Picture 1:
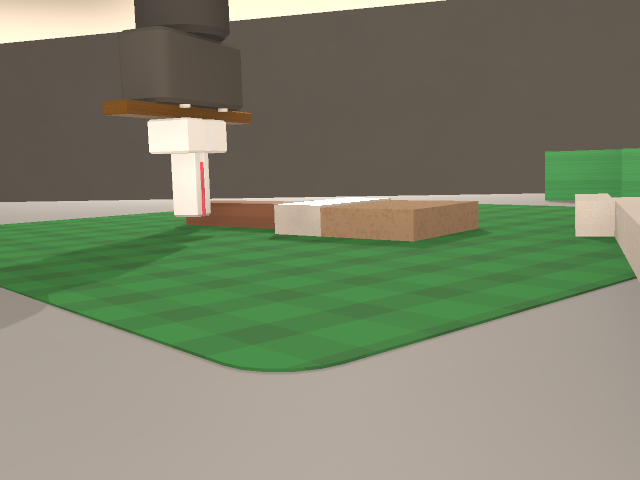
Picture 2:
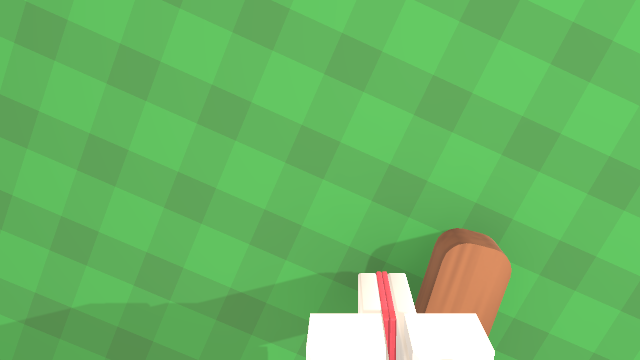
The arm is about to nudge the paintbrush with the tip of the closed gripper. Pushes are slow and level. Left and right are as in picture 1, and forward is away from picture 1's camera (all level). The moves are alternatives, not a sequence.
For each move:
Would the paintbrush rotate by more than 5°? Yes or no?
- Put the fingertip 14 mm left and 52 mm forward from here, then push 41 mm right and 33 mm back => No
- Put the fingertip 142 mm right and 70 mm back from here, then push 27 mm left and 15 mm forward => No
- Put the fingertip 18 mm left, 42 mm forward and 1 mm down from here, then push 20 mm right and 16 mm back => No
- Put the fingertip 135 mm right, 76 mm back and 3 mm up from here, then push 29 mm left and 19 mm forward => No
